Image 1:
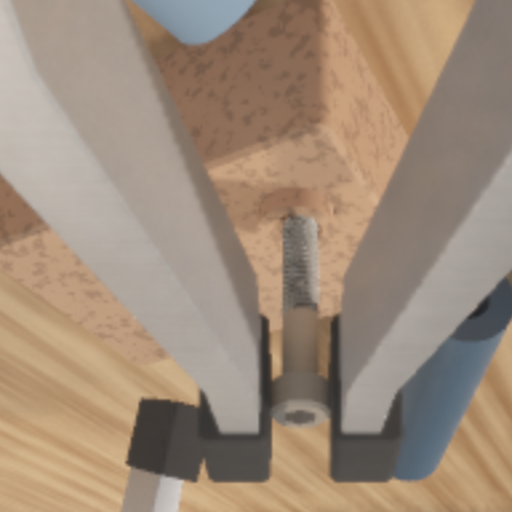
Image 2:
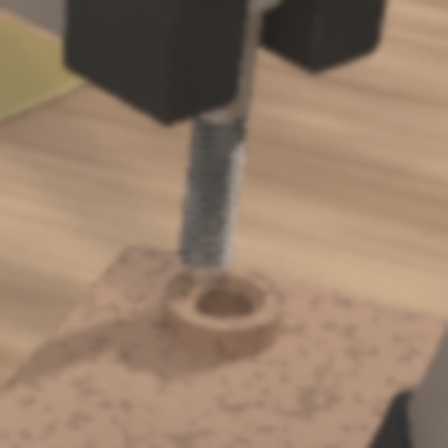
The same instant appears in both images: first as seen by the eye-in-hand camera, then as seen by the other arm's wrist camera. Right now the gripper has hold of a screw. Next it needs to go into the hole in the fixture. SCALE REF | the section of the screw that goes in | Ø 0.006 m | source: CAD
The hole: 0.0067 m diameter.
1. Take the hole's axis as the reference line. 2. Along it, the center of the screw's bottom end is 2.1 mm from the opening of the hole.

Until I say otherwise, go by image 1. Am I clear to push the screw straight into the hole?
No. Move the screw 1 mm left and 4 mm away from the camera. Then guide it straight in.
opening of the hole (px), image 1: (295, 231)
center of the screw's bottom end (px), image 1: (300, 225)
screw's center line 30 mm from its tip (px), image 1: (300, 388)
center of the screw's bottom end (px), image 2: (204, 259)
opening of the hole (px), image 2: (224, 296)
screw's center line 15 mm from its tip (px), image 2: (219, 131)
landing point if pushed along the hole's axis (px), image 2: (202, 276)
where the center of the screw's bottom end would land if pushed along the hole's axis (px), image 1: (300, 214)
